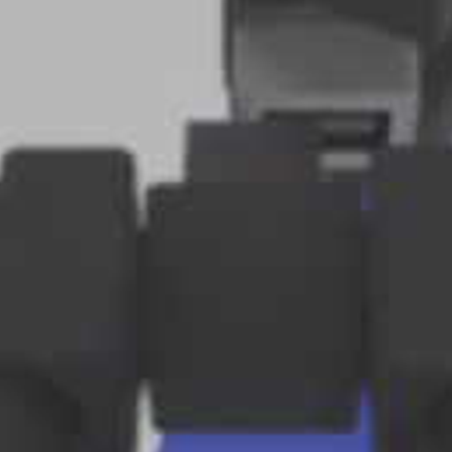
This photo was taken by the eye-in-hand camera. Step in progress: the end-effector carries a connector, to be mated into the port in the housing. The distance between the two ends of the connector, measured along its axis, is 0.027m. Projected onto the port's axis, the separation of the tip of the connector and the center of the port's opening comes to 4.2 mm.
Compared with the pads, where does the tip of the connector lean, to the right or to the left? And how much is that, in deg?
0.0°

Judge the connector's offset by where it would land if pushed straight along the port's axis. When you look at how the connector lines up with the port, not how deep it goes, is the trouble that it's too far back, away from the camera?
No

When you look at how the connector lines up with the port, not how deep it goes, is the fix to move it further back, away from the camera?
Yes

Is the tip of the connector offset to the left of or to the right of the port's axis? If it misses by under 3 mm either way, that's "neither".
Left

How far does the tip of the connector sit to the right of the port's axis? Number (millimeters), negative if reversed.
-7.0

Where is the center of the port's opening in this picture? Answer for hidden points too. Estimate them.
x=325, y=131

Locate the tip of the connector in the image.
x=252, y=140

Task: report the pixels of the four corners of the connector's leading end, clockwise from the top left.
x=183, y=118, x=320, y=117, x=318, y=162, x=186, y=162

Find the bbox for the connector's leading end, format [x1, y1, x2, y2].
[183, 117, 320, 162]

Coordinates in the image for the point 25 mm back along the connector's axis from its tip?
x=253, y=387

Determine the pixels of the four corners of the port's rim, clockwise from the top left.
x=258, y=108, x=394, y=107, x=389, y=154, x=258, y=154

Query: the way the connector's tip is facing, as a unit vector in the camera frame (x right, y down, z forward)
[0.01, -0.71, 0.70]

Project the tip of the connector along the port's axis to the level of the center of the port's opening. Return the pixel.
x=251, y=104

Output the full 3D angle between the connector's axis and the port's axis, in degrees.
0.0°
